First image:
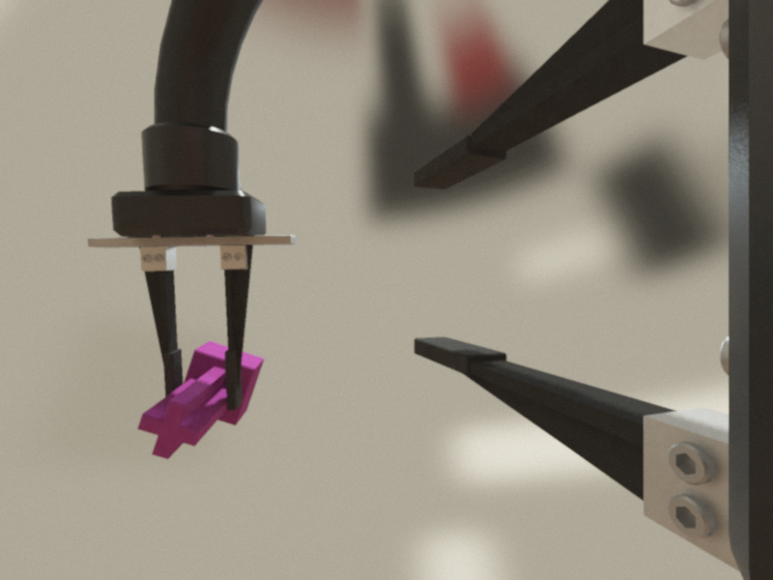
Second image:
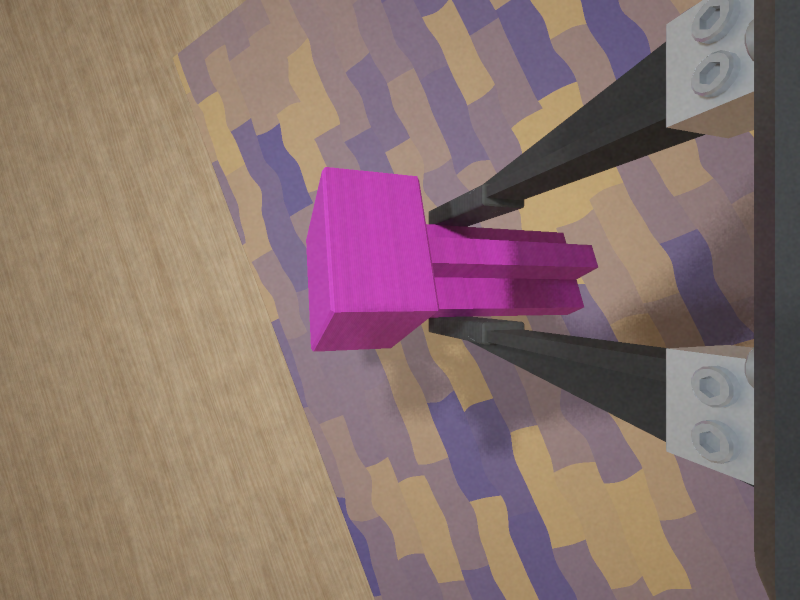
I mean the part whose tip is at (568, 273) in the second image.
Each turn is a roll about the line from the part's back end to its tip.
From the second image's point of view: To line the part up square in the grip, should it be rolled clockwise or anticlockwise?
clockwise
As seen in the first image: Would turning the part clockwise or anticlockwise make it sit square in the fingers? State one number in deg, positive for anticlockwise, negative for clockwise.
20
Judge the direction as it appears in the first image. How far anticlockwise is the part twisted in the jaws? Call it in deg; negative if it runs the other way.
-20
